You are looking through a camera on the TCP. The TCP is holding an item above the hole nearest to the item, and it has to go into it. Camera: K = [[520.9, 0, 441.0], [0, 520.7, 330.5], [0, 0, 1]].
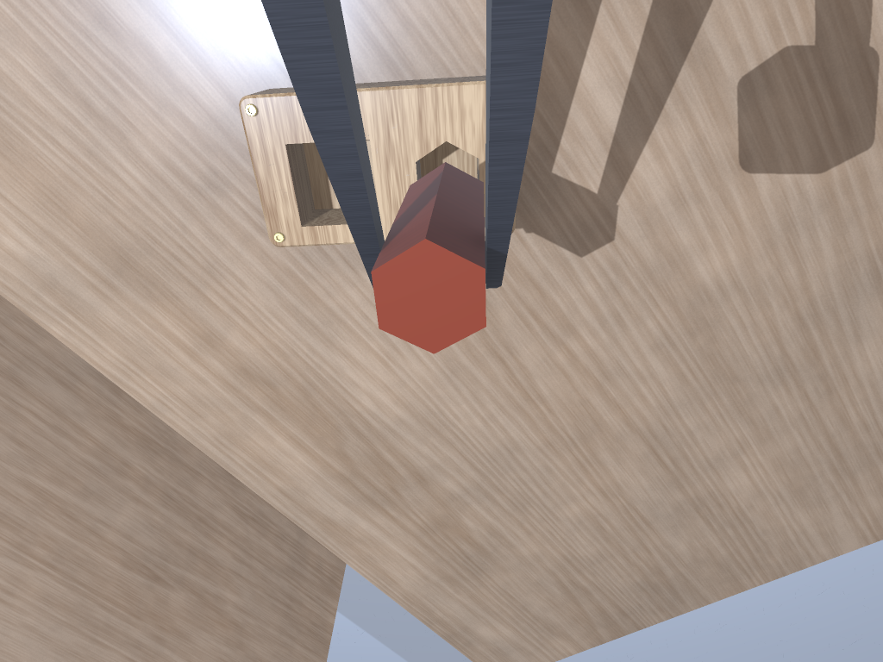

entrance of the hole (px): [448, 178]
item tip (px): [447, 204]
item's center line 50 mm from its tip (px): [438, 256]
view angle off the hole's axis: 13 degrees
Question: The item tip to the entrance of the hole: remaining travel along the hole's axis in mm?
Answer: Can't tell exactly when looking along the axis: roughly 28 to 53 mm. A look from the side would help.
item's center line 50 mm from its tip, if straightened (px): [446, 254]
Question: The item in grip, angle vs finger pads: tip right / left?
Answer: right
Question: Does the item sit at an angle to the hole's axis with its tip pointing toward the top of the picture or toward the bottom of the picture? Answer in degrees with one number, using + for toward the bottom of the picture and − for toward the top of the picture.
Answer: -1
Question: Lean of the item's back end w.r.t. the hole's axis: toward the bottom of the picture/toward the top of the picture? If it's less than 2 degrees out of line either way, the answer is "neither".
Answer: neither
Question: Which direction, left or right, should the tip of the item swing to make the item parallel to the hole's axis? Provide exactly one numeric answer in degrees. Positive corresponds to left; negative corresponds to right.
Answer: 3
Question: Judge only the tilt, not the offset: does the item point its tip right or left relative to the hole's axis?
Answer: right
